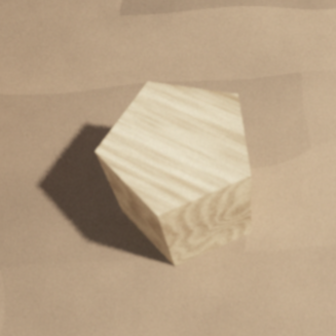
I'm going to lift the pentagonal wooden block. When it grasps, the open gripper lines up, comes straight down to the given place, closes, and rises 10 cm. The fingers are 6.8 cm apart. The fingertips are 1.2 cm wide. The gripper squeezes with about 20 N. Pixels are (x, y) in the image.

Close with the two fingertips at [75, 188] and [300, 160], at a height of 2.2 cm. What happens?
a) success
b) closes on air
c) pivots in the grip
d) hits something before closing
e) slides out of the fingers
a
